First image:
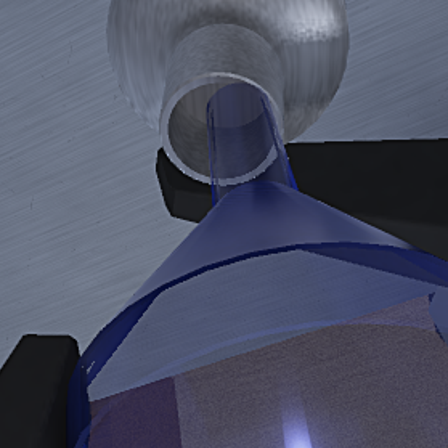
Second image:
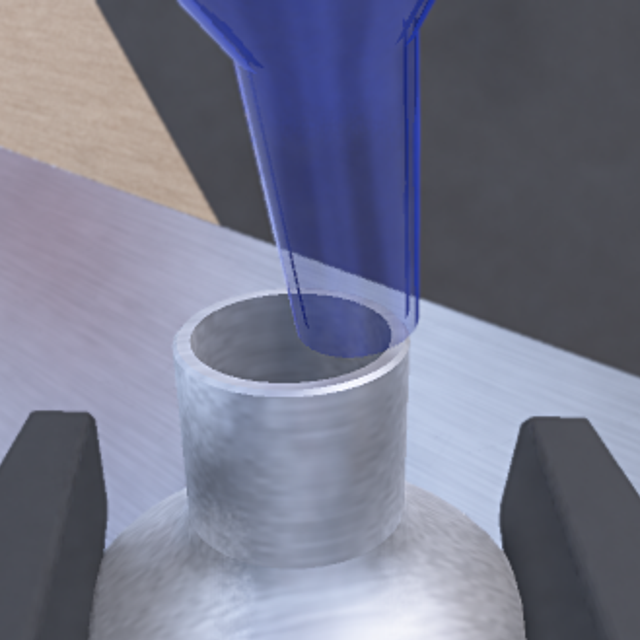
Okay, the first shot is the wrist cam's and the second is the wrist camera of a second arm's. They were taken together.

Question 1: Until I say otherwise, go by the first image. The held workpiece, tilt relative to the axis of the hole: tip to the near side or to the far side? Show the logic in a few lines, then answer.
Tip at (238,110)
50 mm back along its center line: (284,351)
If it were straight, that would be at (227,315)
The difference has a component of 37.3 px to the far side
At about 5.78 px/mm, that's 37.3 / 5.78 = 6.5 mm
Its rear end leans asin(6.5 / 50) = 7° that way, so its tip points to the near side
Answer: near side

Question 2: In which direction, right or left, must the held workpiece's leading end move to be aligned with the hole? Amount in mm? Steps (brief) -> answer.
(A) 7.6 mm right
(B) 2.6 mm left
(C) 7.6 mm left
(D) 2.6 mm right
Tip at (238,110), hole at (221,132)
Gap along the axis ≈ 2.2 mm
Pushed straight in, it lands at (238,103)
Its miss has a component of 15.7 px right
Scale that way ≈ 6.0 px/mm
Offset = 15.7 / 6.0 = 2.6 mm
Answer: B

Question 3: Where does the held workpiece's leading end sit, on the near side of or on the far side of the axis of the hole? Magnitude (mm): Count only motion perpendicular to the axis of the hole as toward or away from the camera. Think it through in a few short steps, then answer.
The first image: tip at (238,110), hole at (221,132)
The second image: tip at (357,319), hole at (290,334)
Let g be the gap along the axis, d the offset away from the first image's camera, and s the offset to the right in the first image
s ≈ 2.6 mm
In the first image it looks -3.7 mm out along the axis: 0.51 g + 0.86 d - 0.01 s = -3.7
In the second image it looks 1.1 mm out along the axis: 0.9 g - 0.05 d - 0.44 s = 1.1
Solving: g = 2.2 mm, d = -5.6 mm
Answer: 5.6 mm to the near side

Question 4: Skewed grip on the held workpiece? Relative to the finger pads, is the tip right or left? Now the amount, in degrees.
8° left
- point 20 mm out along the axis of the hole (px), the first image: (215,201)
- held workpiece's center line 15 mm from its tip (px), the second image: (338,160)
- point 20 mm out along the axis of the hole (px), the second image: (283,106)
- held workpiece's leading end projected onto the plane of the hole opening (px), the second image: (357,342)

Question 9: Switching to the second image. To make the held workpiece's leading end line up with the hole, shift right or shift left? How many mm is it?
5.9 mm left
